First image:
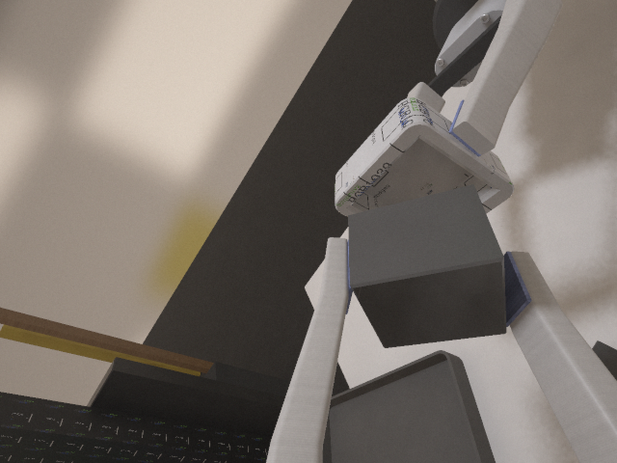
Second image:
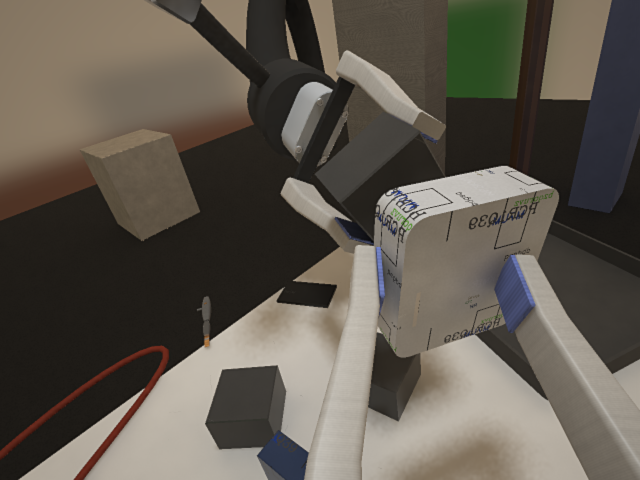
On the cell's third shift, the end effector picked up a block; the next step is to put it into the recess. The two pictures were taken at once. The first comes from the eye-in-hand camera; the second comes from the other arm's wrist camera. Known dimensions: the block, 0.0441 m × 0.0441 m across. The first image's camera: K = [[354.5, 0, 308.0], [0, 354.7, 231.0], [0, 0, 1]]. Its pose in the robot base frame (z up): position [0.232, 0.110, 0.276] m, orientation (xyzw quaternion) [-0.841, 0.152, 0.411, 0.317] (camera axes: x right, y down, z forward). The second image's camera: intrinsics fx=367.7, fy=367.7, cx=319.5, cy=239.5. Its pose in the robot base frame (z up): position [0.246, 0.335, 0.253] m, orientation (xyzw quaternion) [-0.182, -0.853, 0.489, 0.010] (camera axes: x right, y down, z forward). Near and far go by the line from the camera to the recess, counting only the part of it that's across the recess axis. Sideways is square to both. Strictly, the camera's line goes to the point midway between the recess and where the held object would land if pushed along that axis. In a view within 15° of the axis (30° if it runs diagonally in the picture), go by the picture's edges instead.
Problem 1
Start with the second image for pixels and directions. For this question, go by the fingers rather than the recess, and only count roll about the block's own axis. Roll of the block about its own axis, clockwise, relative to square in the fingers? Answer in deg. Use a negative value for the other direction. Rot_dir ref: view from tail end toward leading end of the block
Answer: -25.0

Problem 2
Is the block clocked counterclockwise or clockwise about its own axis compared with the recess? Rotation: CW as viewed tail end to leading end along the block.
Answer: Clockwise

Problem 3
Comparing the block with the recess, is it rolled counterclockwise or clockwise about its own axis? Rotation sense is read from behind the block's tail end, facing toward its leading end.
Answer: Clockwise

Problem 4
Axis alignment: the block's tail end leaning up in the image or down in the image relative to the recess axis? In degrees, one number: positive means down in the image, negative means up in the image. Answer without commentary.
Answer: 0.0

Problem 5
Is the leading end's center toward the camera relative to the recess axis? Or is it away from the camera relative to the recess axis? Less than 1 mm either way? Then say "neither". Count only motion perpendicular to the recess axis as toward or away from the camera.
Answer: Toward

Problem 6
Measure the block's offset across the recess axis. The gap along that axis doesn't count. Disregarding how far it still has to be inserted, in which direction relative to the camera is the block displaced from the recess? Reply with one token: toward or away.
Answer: toward
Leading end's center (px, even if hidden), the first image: (418, 238)
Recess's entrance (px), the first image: (419, 199)
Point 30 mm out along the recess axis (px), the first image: (431, 248)
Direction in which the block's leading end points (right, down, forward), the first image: [0.06, -0.72, 0.69]
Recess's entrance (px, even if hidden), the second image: (438, 247)
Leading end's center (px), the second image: (402, 200)
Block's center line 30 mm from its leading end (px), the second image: (373, 175)
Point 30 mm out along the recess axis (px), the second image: (400, 213)
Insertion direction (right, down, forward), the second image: [0.33, 0.52, -0.79]
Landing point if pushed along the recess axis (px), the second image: (440, 231)
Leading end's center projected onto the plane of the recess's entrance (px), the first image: (408, 192)
